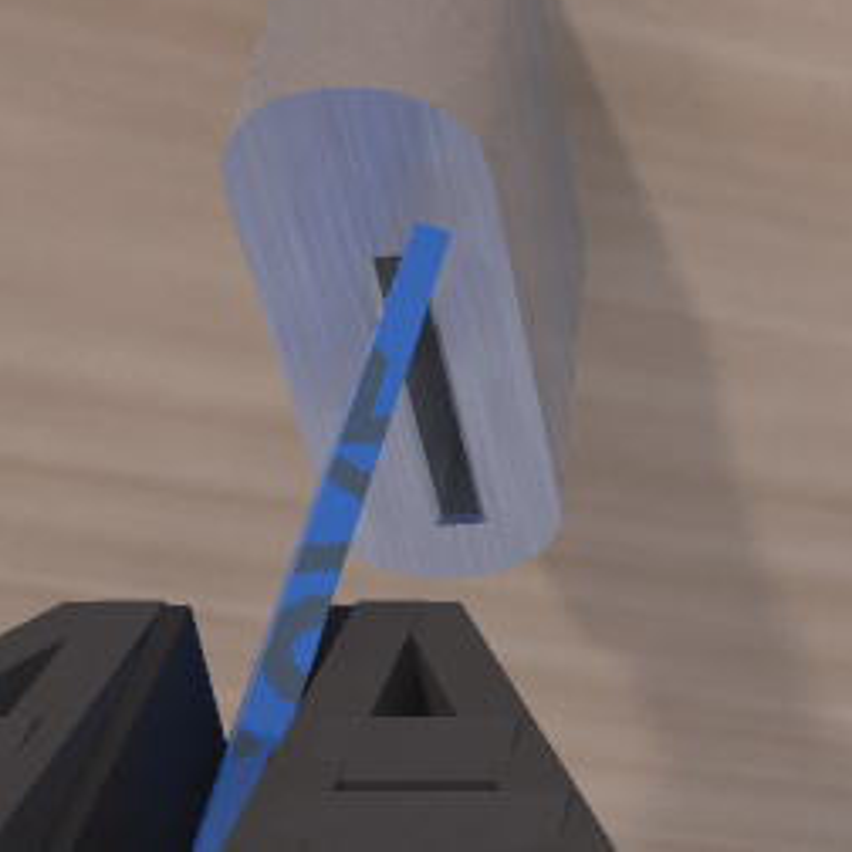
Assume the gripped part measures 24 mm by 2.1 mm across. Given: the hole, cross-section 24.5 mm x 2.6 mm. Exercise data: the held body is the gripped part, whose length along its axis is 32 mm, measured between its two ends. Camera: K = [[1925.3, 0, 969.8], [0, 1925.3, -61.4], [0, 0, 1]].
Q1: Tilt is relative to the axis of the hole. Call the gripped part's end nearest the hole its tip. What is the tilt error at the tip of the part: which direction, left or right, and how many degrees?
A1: Right, 6°

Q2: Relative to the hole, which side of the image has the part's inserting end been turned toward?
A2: Right

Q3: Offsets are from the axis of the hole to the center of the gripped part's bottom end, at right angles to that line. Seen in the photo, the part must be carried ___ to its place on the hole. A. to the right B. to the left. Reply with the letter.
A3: A

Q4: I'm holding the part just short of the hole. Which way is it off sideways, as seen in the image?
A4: Left.

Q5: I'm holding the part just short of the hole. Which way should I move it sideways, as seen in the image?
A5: Right.

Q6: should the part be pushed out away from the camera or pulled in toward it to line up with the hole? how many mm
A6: pushed out away from the camera, 6.6 mm

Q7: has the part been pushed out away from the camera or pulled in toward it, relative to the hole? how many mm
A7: pulled in toward the camera, 6.6 mm

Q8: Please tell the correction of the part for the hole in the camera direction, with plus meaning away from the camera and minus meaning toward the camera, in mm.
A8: +6.6 mm

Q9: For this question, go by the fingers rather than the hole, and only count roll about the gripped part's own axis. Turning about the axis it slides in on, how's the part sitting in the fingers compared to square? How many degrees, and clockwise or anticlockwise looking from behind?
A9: 24 degrees clockwise

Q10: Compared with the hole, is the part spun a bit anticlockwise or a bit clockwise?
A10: clockwise
